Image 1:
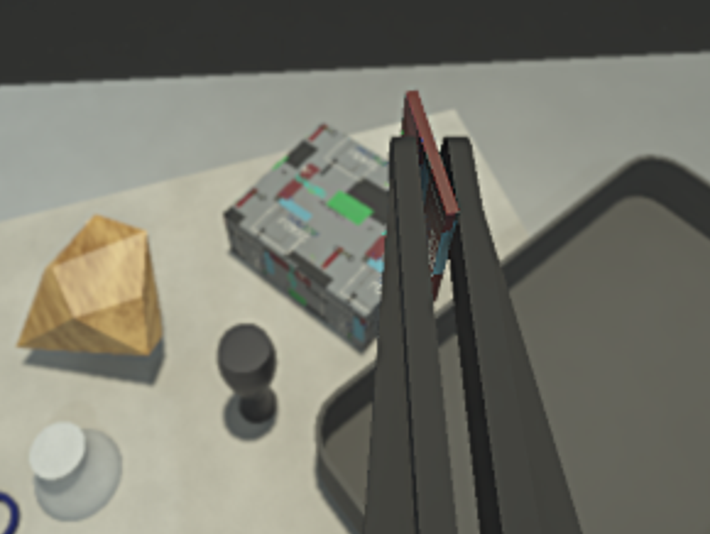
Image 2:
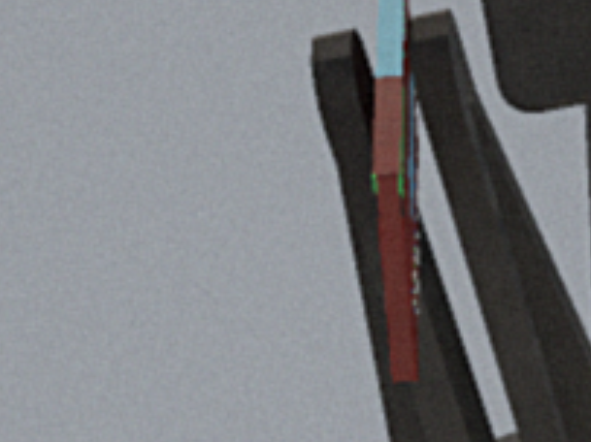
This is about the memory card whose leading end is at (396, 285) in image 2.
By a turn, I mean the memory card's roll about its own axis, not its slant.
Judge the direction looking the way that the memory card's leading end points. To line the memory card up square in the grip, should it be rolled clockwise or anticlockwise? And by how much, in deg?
10° clockwise
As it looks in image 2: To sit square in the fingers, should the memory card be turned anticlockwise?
yes
